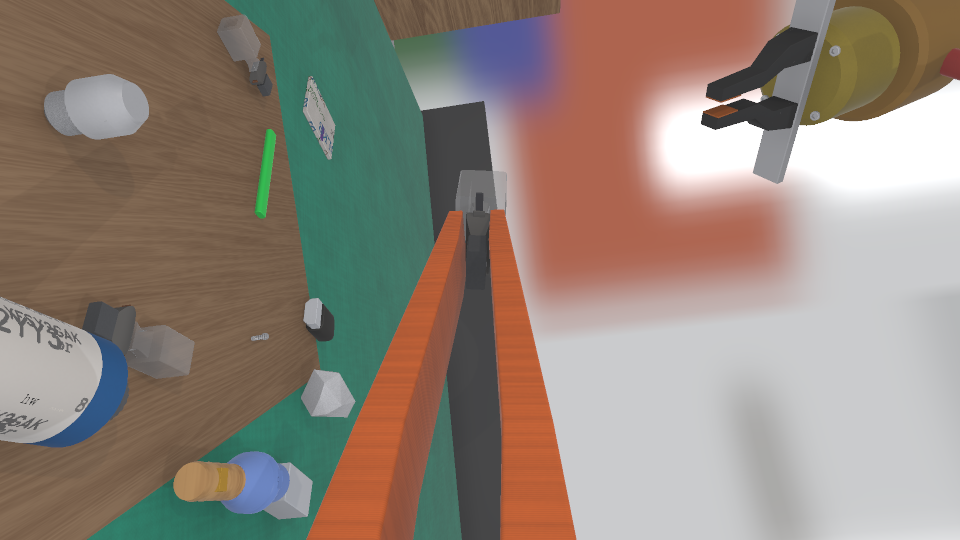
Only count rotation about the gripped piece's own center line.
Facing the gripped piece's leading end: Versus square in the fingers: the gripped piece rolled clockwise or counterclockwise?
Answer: counterclockwise
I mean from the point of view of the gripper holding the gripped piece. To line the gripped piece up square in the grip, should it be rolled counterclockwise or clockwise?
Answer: counterclockwise
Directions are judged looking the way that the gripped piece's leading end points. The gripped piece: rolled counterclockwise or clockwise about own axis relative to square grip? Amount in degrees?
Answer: clockwise, 5°
